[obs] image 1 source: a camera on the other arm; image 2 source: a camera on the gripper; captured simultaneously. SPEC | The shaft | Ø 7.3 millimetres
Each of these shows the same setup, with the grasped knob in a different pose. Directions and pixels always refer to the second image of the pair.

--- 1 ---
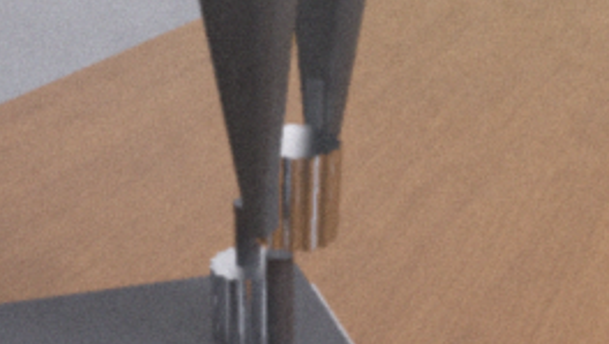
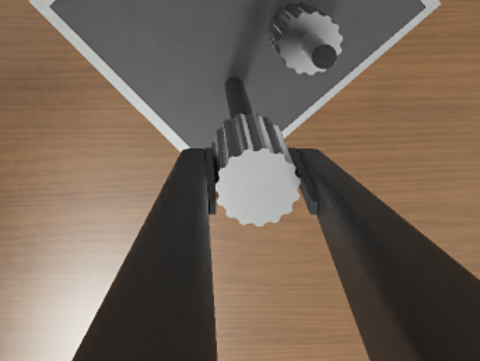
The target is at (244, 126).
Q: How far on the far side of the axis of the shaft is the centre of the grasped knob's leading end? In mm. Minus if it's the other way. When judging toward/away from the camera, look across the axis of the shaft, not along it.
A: 3.8

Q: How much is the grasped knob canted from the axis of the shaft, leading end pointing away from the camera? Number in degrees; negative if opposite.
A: -2

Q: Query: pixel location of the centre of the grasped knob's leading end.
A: (247, 146)

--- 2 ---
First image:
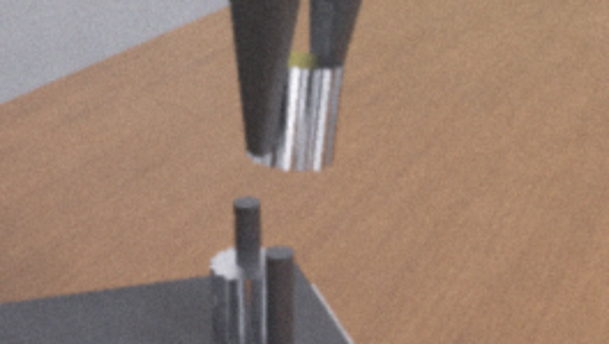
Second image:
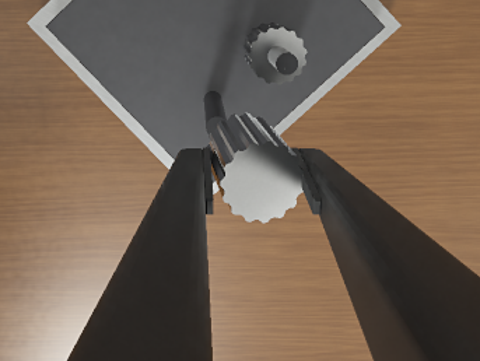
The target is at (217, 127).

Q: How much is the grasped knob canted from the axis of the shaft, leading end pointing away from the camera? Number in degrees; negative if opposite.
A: -4

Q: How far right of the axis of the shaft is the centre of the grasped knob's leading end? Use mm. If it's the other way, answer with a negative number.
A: 6.0

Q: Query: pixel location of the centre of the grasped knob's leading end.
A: (242, 148)

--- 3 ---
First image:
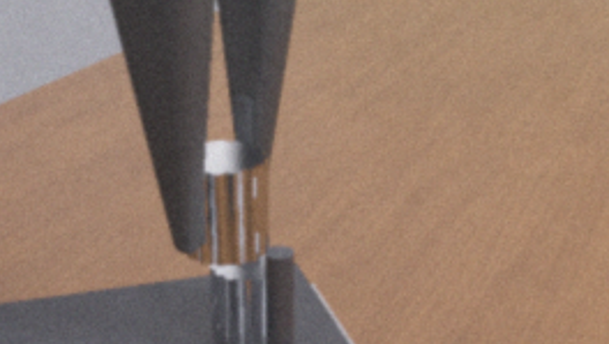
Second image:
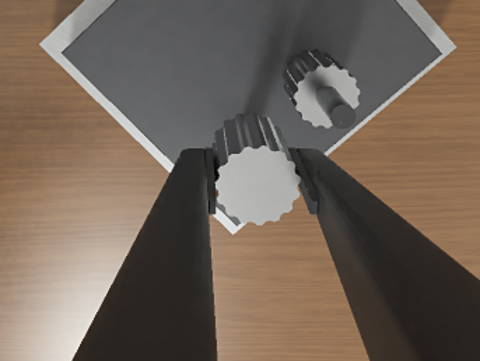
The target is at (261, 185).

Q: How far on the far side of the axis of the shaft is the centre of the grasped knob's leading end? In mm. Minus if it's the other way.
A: -12.9

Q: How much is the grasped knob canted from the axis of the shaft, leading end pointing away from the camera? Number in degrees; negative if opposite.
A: 0

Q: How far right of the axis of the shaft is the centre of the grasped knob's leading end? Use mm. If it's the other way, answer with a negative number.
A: -1.0

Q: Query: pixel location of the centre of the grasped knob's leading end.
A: (248, 147)
